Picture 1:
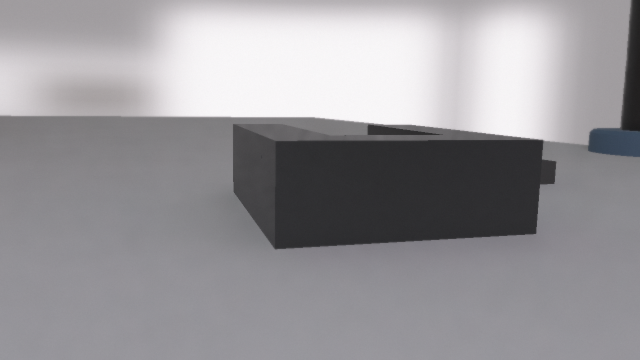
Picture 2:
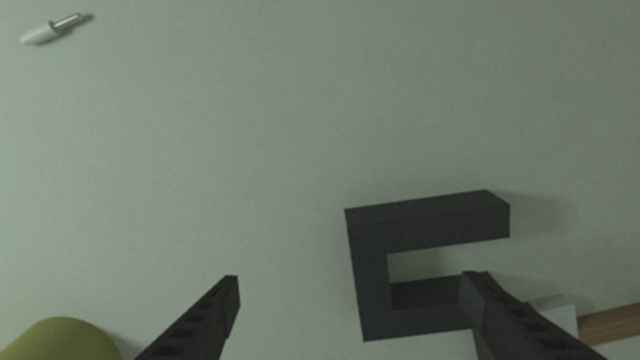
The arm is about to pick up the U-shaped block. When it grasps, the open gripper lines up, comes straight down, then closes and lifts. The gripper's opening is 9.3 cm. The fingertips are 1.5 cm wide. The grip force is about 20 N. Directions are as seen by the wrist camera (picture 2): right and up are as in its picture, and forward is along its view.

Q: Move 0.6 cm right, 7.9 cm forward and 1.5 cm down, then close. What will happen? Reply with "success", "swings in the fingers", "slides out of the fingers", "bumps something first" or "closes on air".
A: success

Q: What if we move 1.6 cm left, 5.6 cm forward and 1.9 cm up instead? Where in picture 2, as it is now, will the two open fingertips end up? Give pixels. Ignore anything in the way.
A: [235, 226] and [392, 222]

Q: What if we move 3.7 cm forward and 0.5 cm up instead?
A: [256, 257] and [430, 254]

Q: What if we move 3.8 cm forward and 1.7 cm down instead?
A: [256, 299] and [430, 296]

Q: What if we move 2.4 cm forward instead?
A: [251, 274] and [439, 270]

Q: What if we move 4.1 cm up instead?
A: [239, 194] and [459, 189]

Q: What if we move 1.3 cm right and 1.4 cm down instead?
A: [270, 323] and [490, 319]
